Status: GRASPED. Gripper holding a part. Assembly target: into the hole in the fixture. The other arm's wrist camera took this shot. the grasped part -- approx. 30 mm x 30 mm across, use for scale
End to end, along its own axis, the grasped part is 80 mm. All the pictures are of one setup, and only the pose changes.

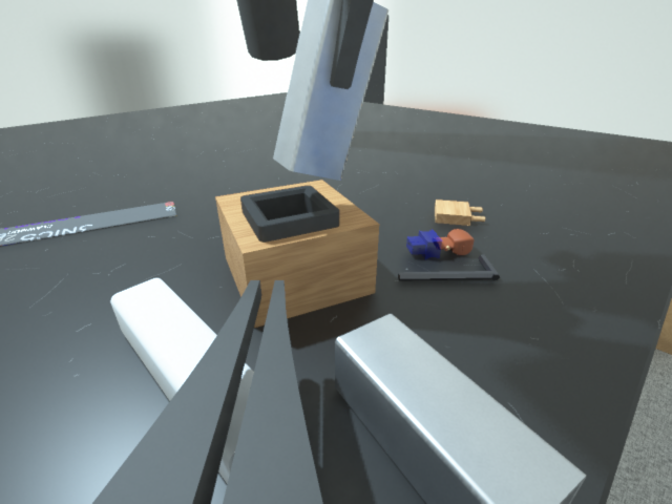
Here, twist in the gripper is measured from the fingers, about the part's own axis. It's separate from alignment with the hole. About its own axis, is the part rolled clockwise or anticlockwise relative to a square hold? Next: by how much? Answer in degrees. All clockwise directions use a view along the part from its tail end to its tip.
0°

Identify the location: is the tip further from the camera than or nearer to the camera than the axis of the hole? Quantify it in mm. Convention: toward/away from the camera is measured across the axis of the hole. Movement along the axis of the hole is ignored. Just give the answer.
further, 5 mm

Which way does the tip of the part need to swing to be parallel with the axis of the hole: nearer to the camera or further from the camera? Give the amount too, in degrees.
further, 8°

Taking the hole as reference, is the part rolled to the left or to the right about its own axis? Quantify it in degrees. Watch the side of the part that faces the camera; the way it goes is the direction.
0°

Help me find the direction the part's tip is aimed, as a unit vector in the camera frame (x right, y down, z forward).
[-0.26, 0.91, 0.32]

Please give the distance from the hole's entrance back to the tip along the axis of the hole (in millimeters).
17 mm

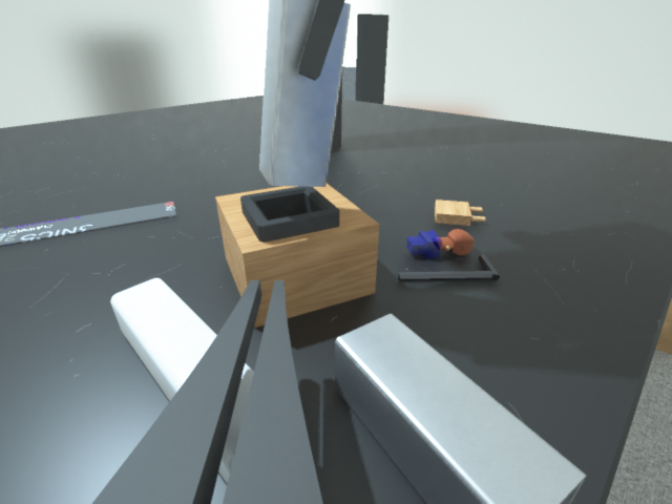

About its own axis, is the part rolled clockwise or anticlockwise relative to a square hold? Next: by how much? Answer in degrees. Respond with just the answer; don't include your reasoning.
anticlockwise, 8°

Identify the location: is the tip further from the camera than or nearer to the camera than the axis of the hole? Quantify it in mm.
further, 2 mm

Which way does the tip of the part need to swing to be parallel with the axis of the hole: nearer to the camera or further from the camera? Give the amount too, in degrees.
further, 2°

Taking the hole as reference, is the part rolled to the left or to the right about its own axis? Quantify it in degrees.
left, 4°

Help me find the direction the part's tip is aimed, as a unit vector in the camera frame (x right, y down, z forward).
[-0.14, 0.89, 0.44]

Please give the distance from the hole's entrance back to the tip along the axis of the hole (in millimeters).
14 mm
